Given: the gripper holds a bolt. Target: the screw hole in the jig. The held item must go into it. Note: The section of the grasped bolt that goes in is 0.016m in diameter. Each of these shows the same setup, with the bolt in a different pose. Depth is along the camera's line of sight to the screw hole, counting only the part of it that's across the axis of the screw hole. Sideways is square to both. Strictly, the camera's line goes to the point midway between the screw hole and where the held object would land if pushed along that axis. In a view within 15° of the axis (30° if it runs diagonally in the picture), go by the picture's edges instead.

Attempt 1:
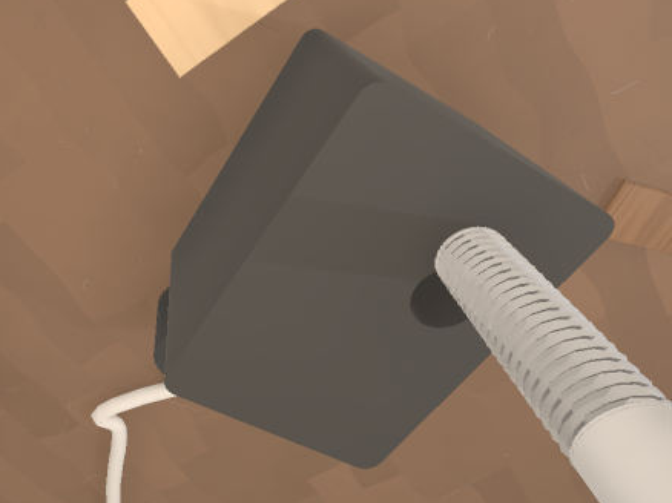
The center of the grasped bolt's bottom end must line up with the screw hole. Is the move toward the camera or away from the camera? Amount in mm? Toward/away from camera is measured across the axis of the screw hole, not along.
away, 7.2 mm
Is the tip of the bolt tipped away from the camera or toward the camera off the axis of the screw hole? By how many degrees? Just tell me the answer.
0°
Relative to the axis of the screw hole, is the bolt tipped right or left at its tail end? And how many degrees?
0°
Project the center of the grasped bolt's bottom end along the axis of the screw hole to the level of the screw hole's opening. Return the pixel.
(468, 255)

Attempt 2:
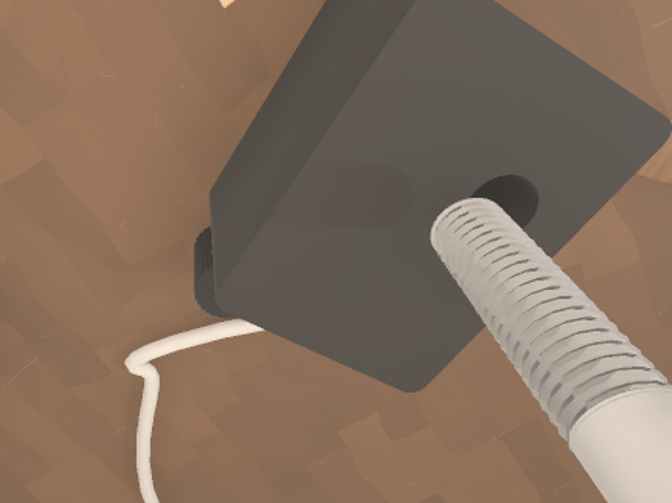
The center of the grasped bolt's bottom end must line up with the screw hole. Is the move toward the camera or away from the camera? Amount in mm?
away, 10.6 mm
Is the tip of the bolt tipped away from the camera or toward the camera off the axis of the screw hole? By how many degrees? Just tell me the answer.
toward, 4°
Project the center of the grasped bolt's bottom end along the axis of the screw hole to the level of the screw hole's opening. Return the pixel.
(444, 204)
